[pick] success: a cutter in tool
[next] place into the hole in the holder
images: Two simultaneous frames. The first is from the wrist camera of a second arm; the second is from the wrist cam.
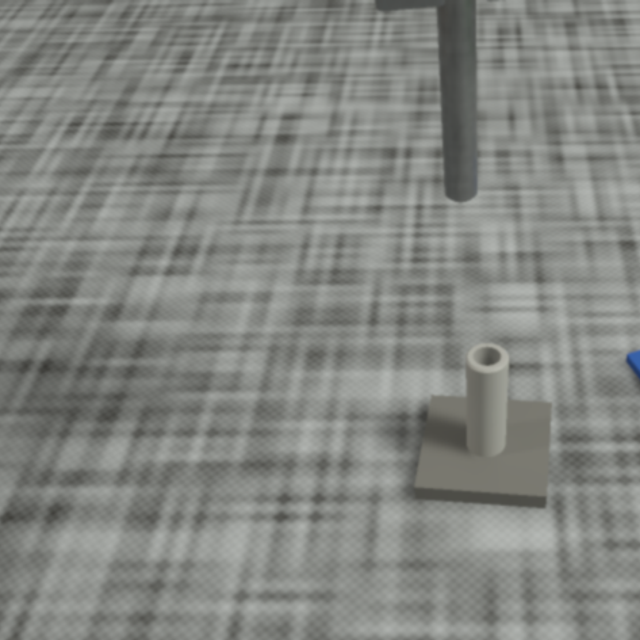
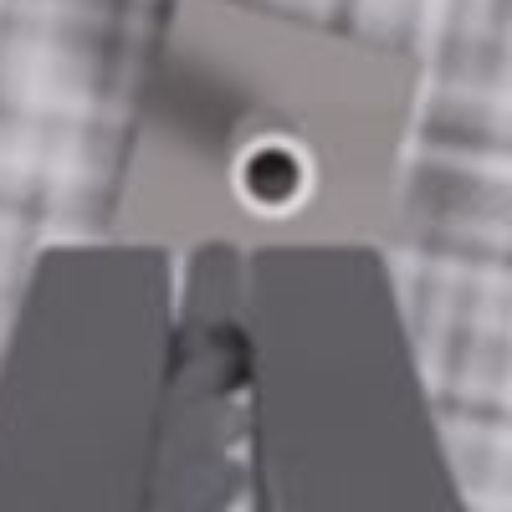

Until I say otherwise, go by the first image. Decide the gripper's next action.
Shift the cutter 4 mm to the right and 4 mm further from the camera. Then slide it straight in.
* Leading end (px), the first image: (461, 195)
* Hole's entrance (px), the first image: (487, 356)
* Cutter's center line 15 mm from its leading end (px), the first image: (458, 84)
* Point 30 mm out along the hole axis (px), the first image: (489, 198)
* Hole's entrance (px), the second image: (272, 175)
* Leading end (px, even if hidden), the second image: (216, 272)
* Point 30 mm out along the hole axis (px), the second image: (280, 227)
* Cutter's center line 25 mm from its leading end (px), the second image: (212, 336)
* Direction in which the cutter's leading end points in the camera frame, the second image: [0.01, 0.03, 1.00]
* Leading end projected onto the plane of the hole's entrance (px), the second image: (219, 207)
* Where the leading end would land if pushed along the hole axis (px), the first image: (464, 370)
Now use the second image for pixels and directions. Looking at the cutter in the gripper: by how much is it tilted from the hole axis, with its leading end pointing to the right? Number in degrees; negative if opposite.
0
